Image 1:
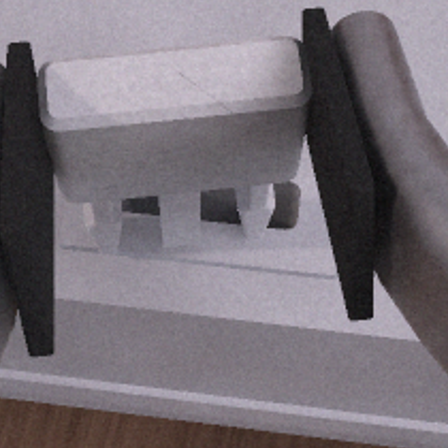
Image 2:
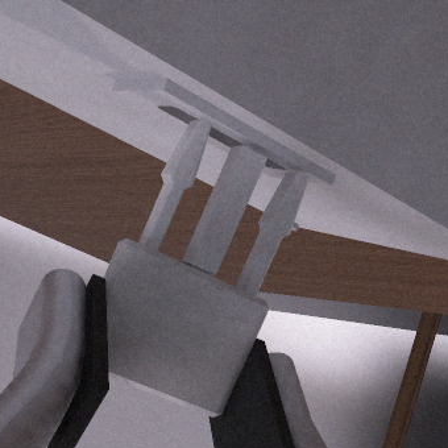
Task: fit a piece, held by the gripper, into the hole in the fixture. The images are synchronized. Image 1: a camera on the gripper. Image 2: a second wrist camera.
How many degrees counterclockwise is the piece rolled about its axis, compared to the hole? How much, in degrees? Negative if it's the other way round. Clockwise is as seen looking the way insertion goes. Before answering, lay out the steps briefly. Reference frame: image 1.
Across its tip, its midline runs from (98, 236) to (260, 219)
Matched to the hole, that would run from (99, 217) to (261, 237)
So it's rolled about 14° counterclockwise
Answer: 14

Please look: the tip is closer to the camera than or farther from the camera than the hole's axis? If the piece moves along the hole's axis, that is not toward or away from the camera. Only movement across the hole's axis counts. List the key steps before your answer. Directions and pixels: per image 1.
Image 1: tip at (179, 227), hole at (203, 196)
Image 2: tip at (250, 149), hole at (223, 139)
Let g be the gap along the axis, d the offset away from image 1's camera, and s the offset to the right in image 1
s ≈ -3.7 mm
In image 1 it looks -3.9 mm out along the axis: 0.36 g + 0.93 d + 0.03 s = -3.9
In image 2 it looks 0.0 mm out along the axis: 0.98 g + 0.17 d - 0.06 s = 0.0
Solving: g = 0.5 mm, d = -4.3 mm
Answer: closer

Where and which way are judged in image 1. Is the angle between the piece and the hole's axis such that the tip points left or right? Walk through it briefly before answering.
Tip at (179, 227)
30 mm back along its center line: (176, 135)
If it were straight, that would be at (167, 139)
The difference has a component of 8.6 px right
At about 8.88 px/mm, that's 8.6 / 8.88 = 1.0 mm
Its rear end leans asin(1.0 / 30) = 2° that way, so its tip points left
Answer: left

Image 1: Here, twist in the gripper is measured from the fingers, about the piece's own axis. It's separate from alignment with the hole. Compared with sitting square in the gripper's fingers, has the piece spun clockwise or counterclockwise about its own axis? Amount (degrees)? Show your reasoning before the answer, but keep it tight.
Across its tip, its midline runs from (98, 236) to (260, 219)
Square in the fingers, that would run from (98, 236) to (260, 219)
So it's rolled about 0°
Answer: 0°
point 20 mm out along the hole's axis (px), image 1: (199, 137)
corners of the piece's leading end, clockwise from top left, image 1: (96, 217), (258, 200), (263, 238), (100, 255)
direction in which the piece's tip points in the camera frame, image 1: [0.02, 0.39, 0.92]
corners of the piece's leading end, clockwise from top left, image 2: (189, 121), (199, 119), (310, 177), (297, 177)
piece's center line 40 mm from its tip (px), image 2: (155, 367)
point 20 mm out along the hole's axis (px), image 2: (180, 249)
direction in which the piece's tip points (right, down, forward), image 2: [0.40, -0.91, -0.13]
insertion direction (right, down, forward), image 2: [0.37, -0.92, -0.13]
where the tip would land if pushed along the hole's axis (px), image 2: (251, 146)
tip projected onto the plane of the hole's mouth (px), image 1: (179, 229)
